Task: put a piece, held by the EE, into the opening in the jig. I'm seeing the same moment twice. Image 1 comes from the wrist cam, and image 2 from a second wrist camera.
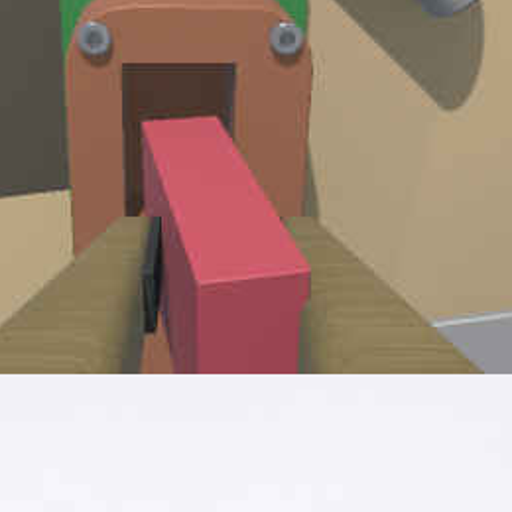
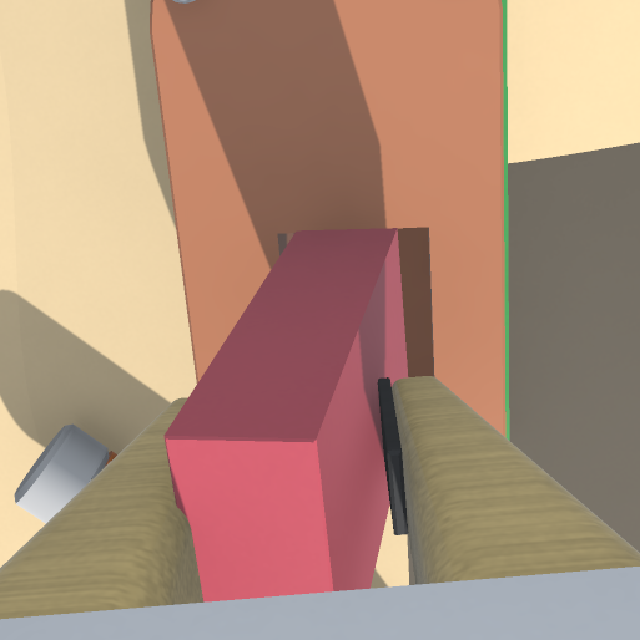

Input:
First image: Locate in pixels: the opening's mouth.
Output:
(178, 152)

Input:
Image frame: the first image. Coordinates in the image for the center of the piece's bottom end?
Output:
(180, 188)

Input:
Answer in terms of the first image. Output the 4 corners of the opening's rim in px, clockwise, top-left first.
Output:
(121, 62), (236, 62), (230, 233), (125, 235)

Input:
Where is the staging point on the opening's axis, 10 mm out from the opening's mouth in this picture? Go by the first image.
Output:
(181, 174)

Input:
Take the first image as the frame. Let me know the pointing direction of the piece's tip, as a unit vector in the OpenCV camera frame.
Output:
[-0.21, -0.36, 0.91]

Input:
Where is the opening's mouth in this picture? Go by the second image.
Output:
(360, 345)

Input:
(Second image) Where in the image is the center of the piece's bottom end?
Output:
(355, 324)

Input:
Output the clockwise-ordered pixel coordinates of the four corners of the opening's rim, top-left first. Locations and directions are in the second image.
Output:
(277, 233), (429, 227), (437, 449), (298, 452)

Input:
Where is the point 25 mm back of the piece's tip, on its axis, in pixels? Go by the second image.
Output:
(319, 415)

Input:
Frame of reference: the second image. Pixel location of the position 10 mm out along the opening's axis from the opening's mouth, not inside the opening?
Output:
(356, 378)

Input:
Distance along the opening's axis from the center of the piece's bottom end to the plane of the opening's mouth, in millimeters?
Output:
4.4 mm

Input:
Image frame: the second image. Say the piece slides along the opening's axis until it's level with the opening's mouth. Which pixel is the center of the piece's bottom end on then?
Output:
(356, 311)

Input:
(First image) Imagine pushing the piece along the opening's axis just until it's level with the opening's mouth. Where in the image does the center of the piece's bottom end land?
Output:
(179, 178)

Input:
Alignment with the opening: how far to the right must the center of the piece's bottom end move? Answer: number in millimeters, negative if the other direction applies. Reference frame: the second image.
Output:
1.0

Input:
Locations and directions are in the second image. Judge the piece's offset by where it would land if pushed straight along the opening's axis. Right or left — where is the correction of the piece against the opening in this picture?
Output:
Right

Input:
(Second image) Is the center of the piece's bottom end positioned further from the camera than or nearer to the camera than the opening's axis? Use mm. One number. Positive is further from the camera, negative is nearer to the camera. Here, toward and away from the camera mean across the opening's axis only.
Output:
-5.3

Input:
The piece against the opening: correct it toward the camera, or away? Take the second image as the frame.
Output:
away

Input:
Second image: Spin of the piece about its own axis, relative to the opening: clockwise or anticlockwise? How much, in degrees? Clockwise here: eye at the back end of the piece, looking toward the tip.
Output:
1° anticlockwise

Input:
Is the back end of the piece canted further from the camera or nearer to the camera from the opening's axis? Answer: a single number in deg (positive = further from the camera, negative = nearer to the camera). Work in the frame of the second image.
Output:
1

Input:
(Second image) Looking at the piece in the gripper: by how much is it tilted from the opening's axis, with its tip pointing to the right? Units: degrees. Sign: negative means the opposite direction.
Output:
7

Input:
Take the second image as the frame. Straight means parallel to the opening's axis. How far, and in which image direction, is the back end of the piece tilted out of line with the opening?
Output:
7° to the left

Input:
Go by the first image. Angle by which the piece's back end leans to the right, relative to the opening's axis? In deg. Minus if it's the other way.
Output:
7

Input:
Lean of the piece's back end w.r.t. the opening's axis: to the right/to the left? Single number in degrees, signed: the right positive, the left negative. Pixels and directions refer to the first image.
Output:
7
